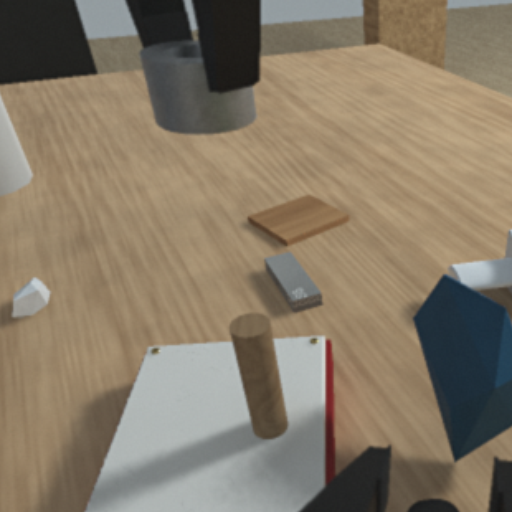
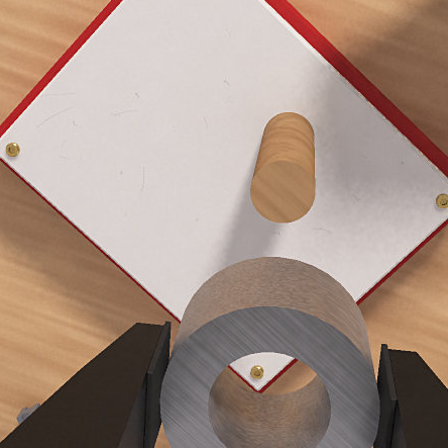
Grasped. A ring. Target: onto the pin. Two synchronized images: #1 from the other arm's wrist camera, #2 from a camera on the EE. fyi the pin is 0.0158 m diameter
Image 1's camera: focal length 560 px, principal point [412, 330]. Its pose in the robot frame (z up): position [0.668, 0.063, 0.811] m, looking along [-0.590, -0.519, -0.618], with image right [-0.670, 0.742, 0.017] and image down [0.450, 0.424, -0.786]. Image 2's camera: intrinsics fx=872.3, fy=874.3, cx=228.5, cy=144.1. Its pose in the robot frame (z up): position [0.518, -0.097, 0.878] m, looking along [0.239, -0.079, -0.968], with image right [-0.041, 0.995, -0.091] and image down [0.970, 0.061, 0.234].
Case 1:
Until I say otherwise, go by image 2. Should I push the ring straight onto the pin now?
No. Shift the ring 1.1 mm to the left and 0.5 mm toward the viewer. Then slide it straight on.
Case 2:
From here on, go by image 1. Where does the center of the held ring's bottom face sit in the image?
[207, 118]
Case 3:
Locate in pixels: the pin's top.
[249, 324]
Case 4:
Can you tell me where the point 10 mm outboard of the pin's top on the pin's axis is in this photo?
[245, 304]
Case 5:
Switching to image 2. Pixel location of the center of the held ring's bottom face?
[272, 346]
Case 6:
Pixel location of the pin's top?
[282, 192]
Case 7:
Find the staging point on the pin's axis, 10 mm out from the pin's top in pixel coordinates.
[281, 204]
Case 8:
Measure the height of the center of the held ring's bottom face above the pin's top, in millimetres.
80.1 mm
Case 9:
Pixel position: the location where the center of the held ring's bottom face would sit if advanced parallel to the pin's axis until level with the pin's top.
[286, 194]
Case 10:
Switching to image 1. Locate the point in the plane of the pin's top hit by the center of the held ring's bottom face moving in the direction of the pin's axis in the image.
[250, 326]
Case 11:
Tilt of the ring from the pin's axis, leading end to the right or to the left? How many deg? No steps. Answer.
Left, 1°
